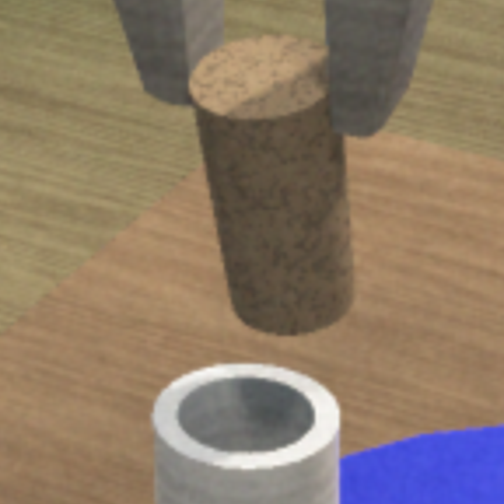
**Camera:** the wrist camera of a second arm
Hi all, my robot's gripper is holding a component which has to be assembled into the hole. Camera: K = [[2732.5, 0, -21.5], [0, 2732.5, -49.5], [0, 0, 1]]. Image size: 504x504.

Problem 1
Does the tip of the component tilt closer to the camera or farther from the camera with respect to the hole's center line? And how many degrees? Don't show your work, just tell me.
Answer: 7° farther
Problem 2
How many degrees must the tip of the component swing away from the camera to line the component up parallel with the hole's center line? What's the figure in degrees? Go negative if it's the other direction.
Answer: -7
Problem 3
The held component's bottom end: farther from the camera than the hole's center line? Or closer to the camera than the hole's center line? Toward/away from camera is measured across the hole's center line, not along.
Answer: Farther
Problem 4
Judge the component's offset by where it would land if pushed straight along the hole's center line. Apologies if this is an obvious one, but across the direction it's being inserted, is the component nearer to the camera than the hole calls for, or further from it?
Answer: further
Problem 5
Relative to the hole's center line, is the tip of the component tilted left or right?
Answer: Right
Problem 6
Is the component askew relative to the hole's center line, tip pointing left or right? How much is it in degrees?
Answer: 6° right
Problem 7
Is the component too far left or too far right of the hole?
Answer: right
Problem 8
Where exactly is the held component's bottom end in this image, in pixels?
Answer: [293, 295]
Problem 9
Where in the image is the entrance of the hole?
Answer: [246, 414]
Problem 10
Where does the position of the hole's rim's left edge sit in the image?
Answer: [176, 413]
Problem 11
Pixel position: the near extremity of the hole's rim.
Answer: [245, 454]
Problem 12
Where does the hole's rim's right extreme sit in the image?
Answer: [315, 415]
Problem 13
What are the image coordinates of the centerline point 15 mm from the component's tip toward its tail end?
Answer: [277, 176]
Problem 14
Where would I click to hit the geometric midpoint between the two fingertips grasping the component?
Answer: [276, 101]
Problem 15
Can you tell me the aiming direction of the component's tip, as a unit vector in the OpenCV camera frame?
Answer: [0.16, 0.85, 0.50]
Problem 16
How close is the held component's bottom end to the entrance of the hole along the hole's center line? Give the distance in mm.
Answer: 10.3 mm
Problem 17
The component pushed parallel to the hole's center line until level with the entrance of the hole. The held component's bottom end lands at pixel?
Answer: [293, 381]
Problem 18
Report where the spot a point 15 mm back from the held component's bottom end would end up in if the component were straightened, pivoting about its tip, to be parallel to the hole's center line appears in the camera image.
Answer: [293, 166]
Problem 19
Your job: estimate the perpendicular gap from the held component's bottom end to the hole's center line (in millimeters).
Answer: 7.8
